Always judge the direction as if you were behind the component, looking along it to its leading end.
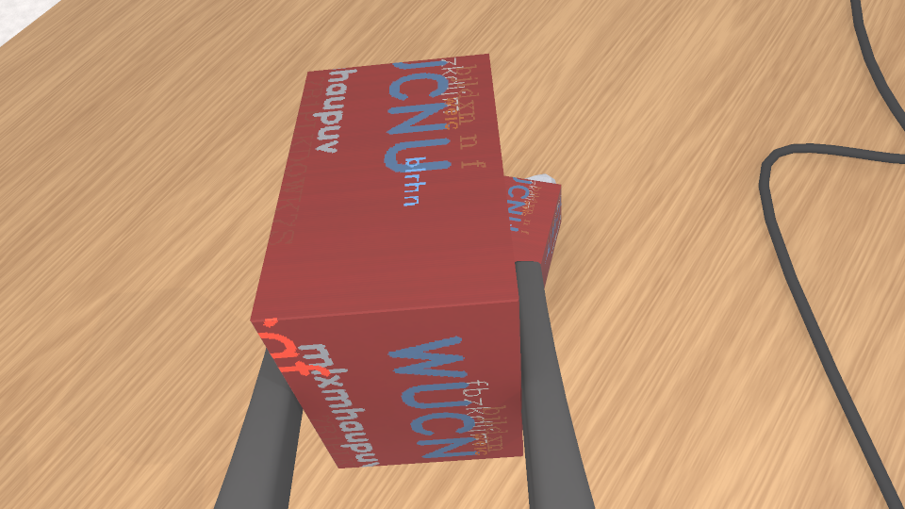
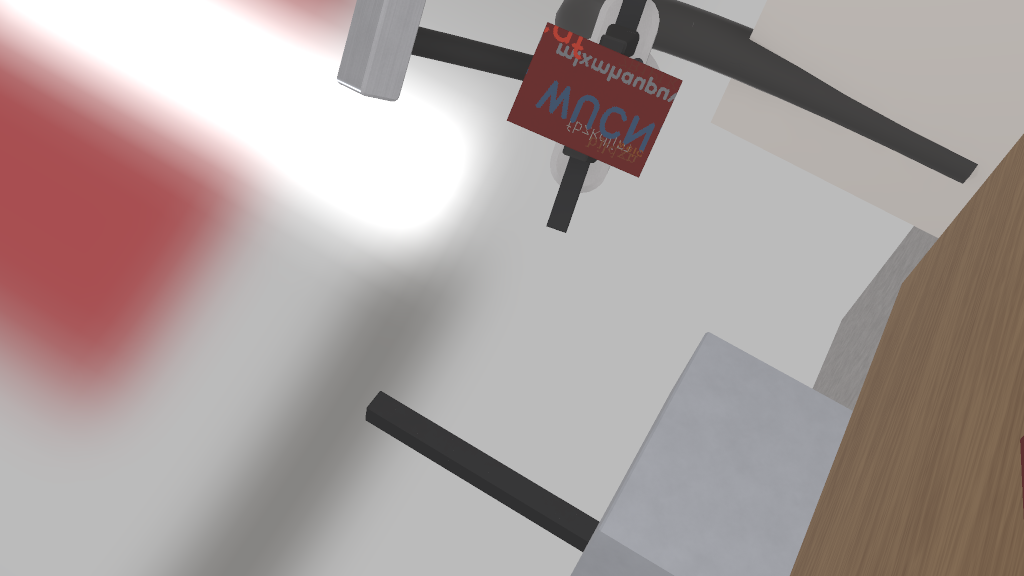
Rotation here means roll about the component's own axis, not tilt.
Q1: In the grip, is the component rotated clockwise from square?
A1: No
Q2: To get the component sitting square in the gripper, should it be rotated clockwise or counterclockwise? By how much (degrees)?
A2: 5° clockwise
